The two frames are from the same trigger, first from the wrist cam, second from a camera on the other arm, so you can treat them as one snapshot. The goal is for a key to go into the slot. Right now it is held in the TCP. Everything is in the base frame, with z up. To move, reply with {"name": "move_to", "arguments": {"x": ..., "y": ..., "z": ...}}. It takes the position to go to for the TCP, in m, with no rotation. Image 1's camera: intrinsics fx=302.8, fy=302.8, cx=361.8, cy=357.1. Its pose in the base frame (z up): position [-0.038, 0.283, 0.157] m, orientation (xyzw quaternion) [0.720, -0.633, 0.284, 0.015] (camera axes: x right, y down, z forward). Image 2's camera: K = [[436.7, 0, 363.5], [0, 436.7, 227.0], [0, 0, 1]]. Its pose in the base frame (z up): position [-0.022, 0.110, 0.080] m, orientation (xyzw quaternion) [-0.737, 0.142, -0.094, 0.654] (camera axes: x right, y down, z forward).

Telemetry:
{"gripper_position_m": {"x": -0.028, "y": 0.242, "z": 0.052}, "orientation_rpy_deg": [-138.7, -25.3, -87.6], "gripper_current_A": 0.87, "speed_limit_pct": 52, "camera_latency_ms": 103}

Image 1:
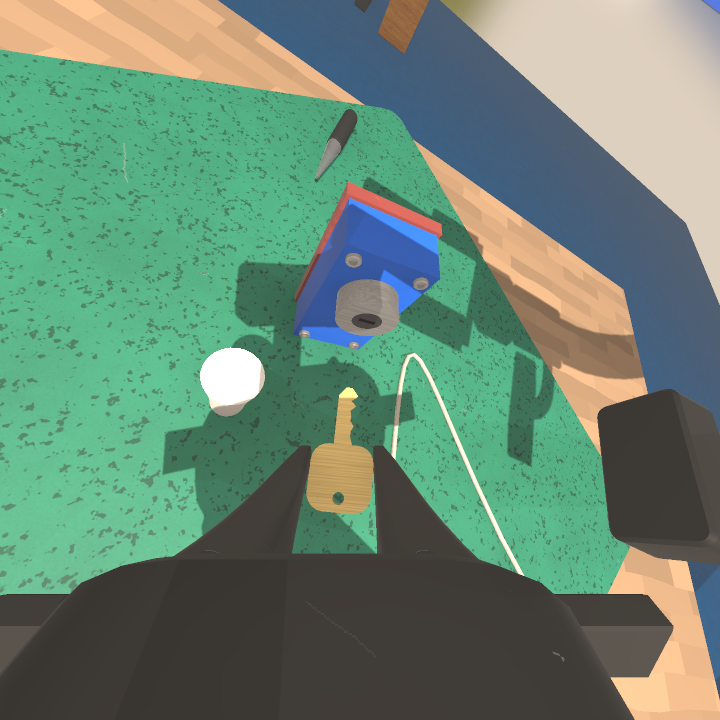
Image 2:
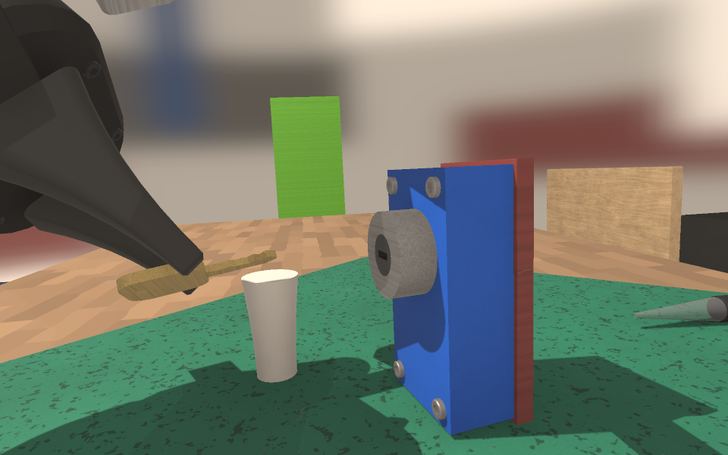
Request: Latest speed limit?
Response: 52%
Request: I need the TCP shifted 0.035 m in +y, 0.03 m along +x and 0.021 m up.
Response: {"name": "move_to", "arguments": {"x": 0.002, "y": 0.277, "z": 0.073}}
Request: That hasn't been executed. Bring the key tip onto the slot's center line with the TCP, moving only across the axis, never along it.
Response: {"name": "move_to", "arguments": {"x": -0.028, "y": 0.235, "z": 0.049}}
